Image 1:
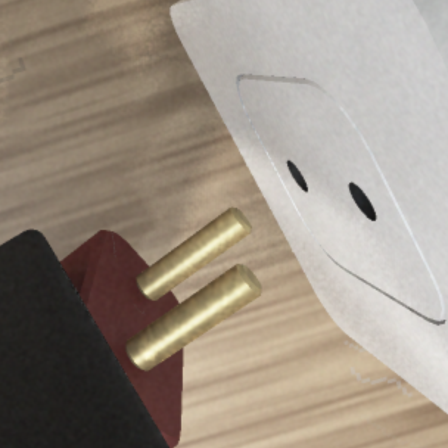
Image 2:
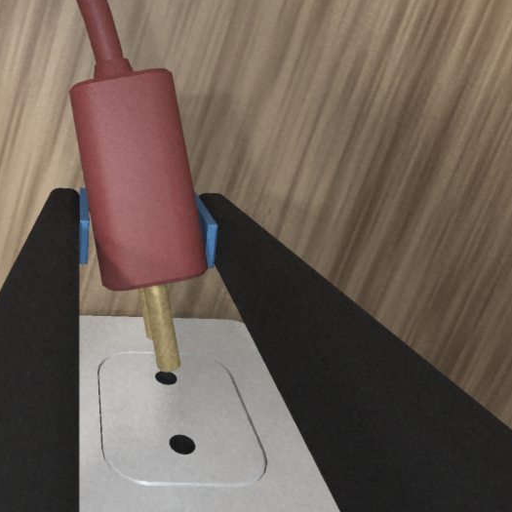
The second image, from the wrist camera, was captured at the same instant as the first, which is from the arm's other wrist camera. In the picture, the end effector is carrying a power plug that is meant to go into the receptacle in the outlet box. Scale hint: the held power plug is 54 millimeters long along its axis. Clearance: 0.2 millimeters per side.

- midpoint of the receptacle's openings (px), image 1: x=326, y=187
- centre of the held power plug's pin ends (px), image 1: x=247, y=244
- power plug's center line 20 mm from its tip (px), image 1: x=123, y=331
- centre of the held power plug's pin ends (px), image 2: x=162, y=351
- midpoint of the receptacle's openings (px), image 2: x=173, y=408
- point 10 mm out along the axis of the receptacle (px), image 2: x=177, y=364
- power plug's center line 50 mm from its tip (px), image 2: x=119, y=111
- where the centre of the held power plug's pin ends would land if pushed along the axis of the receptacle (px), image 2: x=159, y=397
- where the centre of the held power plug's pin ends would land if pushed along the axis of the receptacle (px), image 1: x=325, y=200
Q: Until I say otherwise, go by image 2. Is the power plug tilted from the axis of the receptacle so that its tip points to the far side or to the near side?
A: near side
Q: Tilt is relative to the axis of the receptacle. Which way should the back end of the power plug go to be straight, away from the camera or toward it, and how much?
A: Toward the camera, 14 degrees.
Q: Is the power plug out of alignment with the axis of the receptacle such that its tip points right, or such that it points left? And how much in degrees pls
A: right, 15°
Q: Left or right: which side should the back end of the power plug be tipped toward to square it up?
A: Right
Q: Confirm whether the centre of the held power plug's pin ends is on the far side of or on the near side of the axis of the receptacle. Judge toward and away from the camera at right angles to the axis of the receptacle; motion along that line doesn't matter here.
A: far side
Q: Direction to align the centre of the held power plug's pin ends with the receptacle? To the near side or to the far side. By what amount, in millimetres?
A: near side, 3 mm
